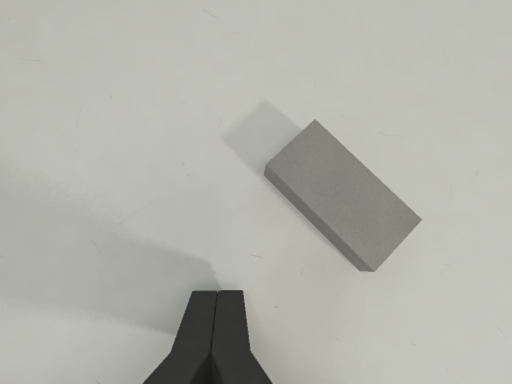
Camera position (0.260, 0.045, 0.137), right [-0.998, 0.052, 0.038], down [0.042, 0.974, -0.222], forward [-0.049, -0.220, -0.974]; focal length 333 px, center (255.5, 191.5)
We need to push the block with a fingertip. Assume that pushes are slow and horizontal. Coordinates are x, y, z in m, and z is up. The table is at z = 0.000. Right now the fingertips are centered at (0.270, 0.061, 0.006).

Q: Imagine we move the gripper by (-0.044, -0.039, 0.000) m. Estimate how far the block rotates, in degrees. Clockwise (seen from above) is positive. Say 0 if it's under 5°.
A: 0

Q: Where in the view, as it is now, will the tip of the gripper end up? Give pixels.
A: (326, 207)
